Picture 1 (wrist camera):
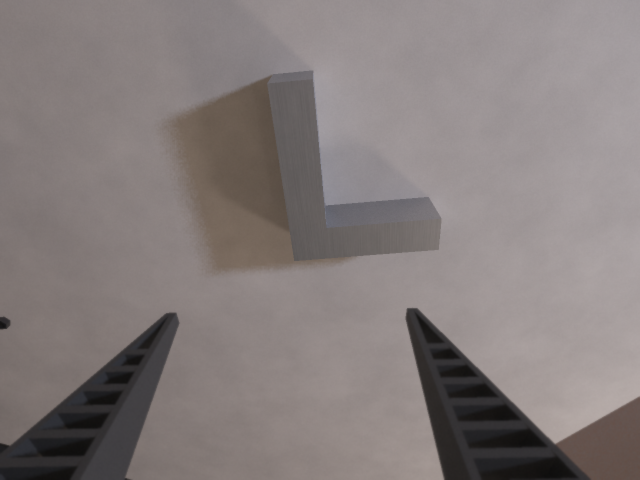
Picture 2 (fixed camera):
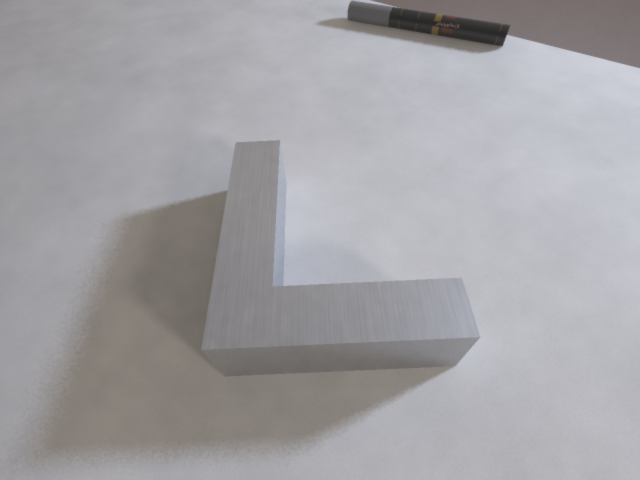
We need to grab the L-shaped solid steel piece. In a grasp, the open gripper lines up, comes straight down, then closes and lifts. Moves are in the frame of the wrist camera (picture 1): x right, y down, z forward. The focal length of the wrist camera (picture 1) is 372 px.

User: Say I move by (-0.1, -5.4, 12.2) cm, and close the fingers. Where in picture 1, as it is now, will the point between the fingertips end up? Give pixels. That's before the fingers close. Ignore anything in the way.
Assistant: (304, 196)

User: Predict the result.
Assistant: It's held firmly, and lifts cleanly.
